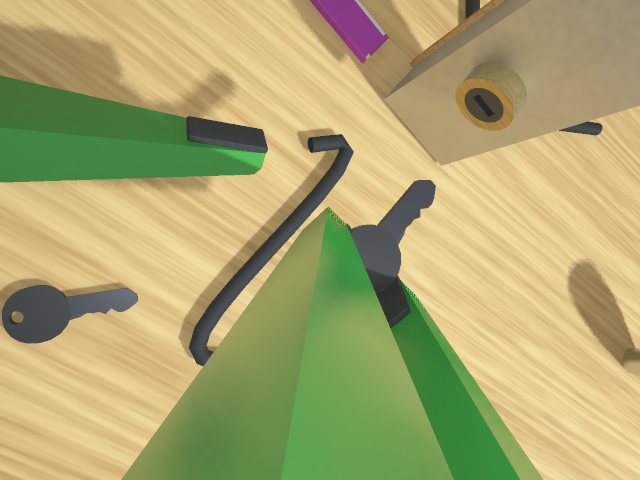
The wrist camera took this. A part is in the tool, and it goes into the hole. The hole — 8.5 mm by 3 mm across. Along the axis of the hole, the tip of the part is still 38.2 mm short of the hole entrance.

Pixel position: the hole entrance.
[483, 105]

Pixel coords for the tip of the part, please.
[430, 183]

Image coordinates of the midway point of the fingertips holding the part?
[360, 260]

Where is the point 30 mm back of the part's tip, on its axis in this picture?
[367, 260]

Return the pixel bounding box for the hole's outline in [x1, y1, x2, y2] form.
[472, 94, 494, 116]

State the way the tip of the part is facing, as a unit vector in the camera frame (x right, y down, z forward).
[0.63, -0.72, 0.28]

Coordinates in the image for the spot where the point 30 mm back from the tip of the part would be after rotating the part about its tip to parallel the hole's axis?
[368, 261]

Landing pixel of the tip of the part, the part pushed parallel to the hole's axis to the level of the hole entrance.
[499, 98]

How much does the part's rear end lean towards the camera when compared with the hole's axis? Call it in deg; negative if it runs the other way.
0

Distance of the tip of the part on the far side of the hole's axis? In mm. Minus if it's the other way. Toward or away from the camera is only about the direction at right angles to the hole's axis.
-6.9

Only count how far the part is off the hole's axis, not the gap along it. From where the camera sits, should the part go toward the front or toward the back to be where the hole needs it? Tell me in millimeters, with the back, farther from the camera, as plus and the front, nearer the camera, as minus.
+6.9 mm

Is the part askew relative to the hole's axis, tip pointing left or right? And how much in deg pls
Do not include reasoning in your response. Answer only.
Right, 1°
